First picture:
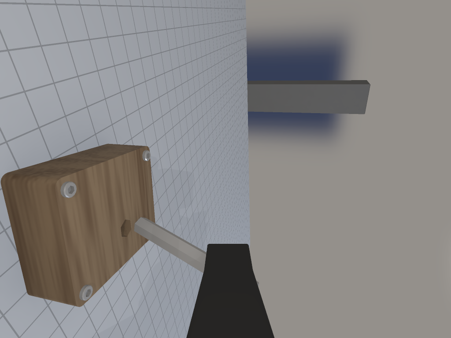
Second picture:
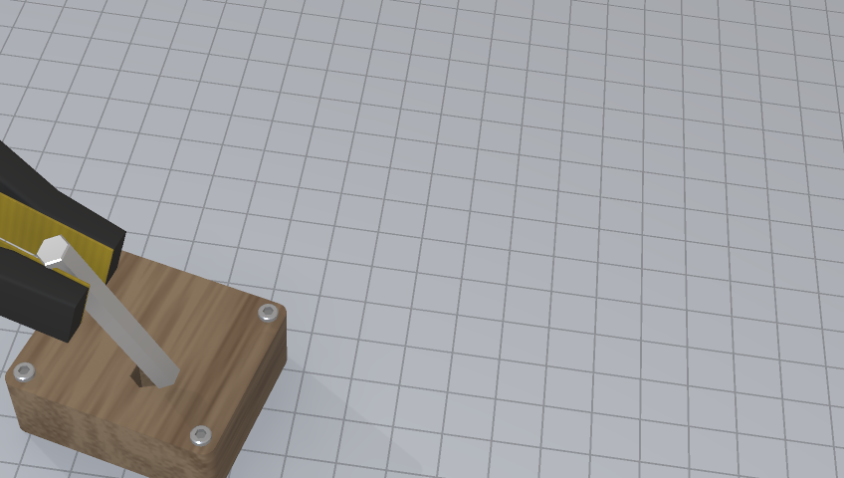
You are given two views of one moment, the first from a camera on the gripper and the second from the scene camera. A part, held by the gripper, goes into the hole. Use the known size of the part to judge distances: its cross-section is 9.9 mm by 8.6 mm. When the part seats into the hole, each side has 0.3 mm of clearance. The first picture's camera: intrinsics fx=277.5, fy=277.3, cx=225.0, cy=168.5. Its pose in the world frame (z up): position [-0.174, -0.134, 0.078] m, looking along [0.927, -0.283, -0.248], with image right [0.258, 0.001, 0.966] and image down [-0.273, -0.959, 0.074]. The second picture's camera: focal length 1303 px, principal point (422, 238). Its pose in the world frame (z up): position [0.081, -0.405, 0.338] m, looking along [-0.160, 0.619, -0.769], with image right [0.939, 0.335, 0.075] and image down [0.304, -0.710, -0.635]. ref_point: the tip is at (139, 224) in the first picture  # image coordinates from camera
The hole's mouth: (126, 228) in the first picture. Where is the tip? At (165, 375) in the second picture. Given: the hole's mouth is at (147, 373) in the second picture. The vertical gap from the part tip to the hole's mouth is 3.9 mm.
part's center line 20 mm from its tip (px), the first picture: (165, 239)
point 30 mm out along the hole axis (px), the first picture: (175, 235)
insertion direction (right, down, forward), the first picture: [-0.97, -0.07, 0.25]
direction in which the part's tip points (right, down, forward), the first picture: [-0.85, -0.34, 0.41]
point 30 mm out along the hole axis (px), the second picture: (138, 317)
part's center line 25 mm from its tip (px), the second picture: (132, 337)
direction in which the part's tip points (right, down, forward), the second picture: [0.24, 0.53, 0.81]
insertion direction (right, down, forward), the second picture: [-0.07, 0.64, 0.77]
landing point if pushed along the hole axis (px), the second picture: (166, 382)
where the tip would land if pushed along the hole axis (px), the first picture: (133, 223)

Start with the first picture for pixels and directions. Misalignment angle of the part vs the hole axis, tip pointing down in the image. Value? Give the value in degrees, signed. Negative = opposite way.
-18

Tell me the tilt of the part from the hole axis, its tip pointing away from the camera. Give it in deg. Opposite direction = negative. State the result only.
7

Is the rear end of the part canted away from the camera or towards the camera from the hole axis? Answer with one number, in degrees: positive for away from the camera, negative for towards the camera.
-7

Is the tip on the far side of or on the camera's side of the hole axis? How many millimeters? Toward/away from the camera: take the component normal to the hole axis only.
far side, 6.2 mm

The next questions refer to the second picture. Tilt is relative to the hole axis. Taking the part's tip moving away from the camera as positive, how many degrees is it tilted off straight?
2°

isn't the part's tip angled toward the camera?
no
